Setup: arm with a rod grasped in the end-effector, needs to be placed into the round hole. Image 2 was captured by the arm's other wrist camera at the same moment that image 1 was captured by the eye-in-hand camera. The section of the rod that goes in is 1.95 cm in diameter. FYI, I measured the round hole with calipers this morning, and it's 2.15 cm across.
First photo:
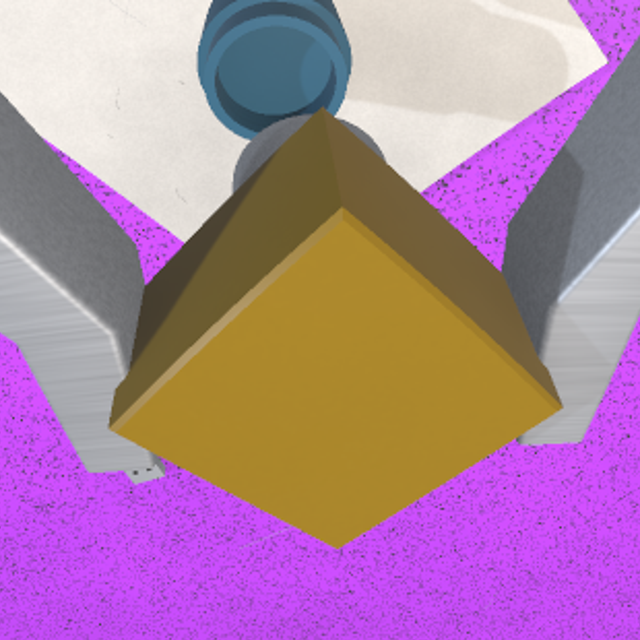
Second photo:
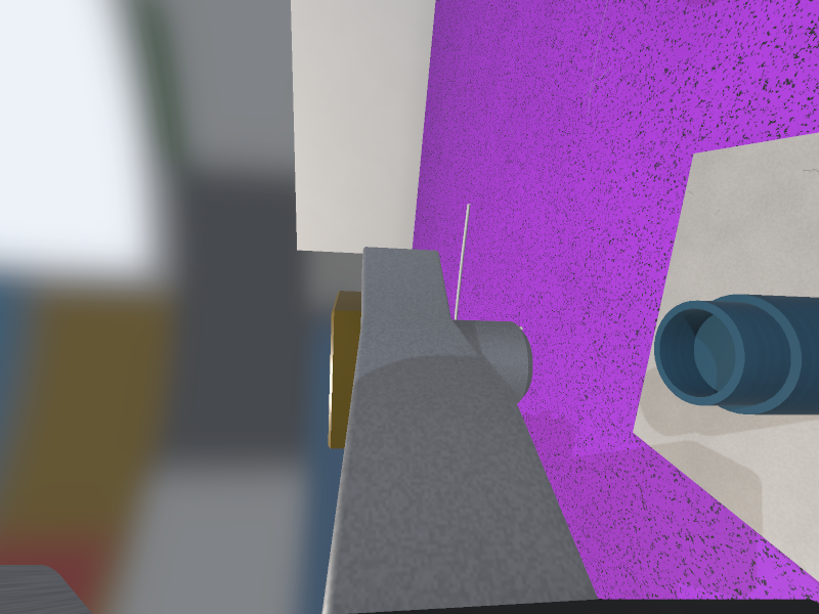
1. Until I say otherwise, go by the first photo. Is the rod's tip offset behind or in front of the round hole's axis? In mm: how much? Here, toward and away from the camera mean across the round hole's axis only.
2 mm in front
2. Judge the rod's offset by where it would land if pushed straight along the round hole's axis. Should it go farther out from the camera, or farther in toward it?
Farther out from the camera, 2 mm.
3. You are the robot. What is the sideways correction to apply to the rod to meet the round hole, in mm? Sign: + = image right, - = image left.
-4 mm
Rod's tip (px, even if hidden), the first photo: (310, 178)
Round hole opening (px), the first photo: (275, 81)
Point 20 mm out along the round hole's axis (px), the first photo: (278, 122)
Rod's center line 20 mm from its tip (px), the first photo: (321, 263)
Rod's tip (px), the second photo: (518, 363)
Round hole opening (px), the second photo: (693, 352)
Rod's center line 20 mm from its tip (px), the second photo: (435, 361)
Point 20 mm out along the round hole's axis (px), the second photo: (617, 350)
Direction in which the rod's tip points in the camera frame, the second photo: [0.99, 0.03, 0.12]
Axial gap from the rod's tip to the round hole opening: 44 mm
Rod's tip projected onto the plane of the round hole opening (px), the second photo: (686, 366)
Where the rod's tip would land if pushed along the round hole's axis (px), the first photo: (295, 71)
